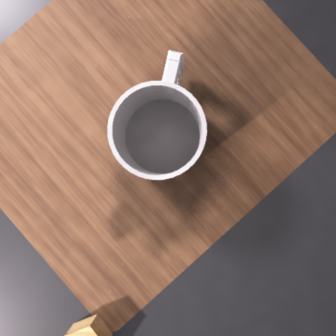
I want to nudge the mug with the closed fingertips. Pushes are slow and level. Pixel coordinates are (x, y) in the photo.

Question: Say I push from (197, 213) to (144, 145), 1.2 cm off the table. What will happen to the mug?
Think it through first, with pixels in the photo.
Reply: In the photo, it goes mostly up.
The center of mass is at (162, 127).
The push's line passes left of the center of mass.
Pushing up, left of the center of mass, turns it clockwise.
Answer: It slides, and turns clockwise by about 40° (seen from above).
